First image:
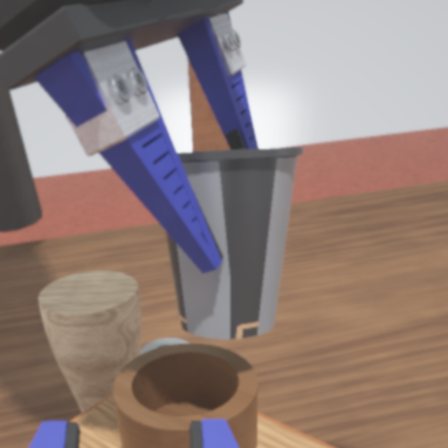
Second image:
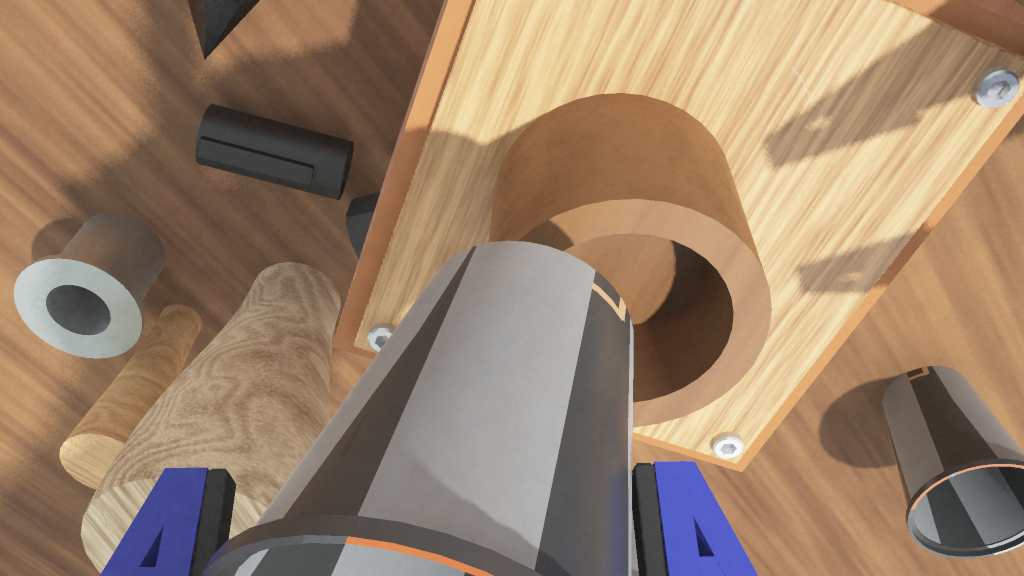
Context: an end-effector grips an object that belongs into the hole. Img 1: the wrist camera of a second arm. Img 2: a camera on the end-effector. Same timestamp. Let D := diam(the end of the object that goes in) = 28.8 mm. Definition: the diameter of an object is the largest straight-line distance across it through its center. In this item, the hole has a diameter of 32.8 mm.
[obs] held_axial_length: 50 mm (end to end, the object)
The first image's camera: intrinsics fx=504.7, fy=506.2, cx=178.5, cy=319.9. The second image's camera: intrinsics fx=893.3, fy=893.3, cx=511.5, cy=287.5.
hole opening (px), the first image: (185, 381)
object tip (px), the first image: (227, 322)
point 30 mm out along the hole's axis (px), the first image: (178, 292)
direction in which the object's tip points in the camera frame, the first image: [0.04, 0.95, 0.31]
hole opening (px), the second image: (624, 324)
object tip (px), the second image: (526, 329)
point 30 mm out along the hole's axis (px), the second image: (639, 472)
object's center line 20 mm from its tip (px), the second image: (490, 438)
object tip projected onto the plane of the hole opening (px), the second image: (529, 271)
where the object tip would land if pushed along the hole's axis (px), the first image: (228, 359)

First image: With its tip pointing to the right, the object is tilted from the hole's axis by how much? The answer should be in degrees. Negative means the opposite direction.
-1

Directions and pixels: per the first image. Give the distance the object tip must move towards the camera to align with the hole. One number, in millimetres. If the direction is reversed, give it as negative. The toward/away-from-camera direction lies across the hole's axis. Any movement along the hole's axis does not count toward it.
10.7

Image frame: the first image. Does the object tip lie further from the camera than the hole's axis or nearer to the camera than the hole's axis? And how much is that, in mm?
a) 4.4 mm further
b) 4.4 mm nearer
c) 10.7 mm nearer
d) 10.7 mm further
d

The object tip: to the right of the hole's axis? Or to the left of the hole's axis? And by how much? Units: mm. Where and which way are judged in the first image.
13.7 mm right

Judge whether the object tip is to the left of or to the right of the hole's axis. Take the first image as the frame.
right

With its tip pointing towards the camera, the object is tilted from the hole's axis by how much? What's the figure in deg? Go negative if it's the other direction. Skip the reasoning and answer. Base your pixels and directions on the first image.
11

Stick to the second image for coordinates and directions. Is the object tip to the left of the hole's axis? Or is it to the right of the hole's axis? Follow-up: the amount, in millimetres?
14.0 mm left

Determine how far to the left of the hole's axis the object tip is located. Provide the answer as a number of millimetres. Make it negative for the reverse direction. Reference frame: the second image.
14.0
